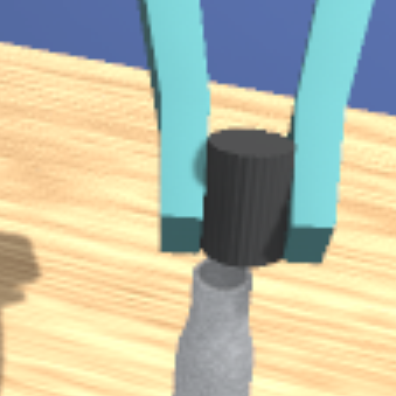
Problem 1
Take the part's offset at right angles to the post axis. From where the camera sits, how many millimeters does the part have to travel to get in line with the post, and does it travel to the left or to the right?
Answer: 3 mm, to the left
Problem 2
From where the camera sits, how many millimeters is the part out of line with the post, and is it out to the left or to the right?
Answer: 3 mm, to the right
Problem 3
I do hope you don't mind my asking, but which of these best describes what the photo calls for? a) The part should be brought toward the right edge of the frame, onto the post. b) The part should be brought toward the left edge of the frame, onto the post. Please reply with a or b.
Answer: b
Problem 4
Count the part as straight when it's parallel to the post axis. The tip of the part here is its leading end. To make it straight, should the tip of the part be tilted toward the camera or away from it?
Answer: The tip should be tilted 11° away from the camera.
